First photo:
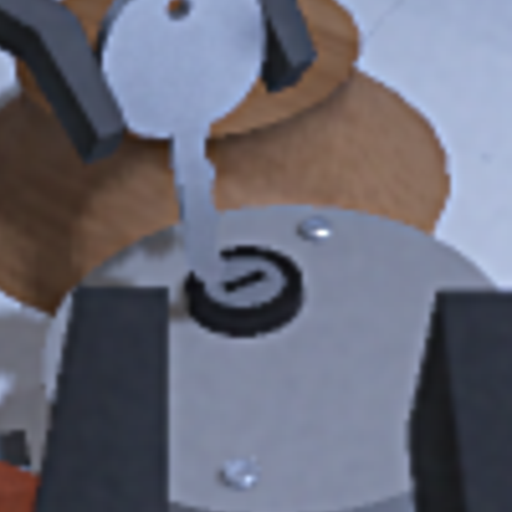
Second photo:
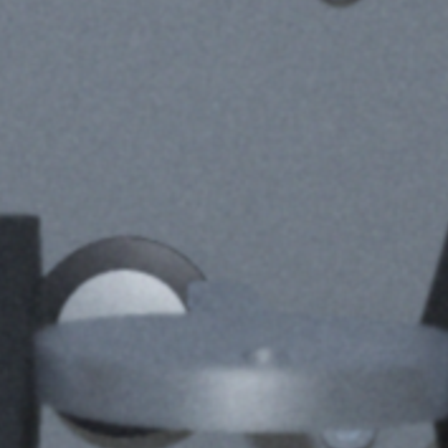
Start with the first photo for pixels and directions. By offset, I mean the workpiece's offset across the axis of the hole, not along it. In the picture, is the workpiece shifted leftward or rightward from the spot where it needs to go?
It's shifted leftward.
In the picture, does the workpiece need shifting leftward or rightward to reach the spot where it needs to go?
It needs shifting rightward.
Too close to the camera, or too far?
Too close.
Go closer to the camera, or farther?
Farther.
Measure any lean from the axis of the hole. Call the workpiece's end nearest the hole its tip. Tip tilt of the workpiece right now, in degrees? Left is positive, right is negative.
-3°
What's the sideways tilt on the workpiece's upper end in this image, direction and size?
Left, 3°
